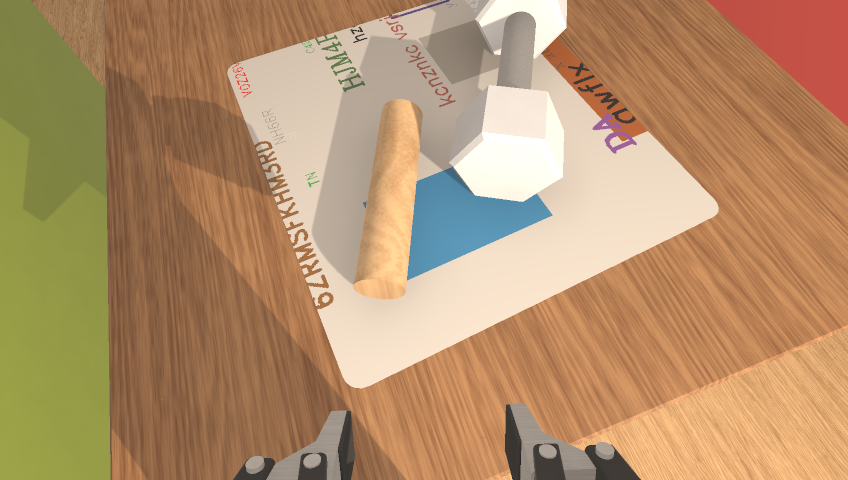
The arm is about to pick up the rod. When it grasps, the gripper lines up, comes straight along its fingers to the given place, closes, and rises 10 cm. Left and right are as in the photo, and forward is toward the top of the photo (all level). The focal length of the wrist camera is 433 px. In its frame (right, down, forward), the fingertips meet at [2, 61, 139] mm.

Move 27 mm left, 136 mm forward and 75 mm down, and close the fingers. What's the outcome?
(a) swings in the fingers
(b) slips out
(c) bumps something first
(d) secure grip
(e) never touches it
d

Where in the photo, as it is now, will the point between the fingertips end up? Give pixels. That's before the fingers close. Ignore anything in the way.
[385, 204]

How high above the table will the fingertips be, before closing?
21 mm

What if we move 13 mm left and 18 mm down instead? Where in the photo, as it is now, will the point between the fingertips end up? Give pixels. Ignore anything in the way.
[394, 435]

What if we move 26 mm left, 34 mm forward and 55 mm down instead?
[373, 363]

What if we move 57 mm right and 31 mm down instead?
[577, 437]

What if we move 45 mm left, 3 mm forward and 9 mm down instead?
[298, 425]

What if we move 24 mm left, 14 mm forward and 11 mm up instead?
[351, 379]

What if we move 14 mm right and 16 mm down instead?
[467, 434]
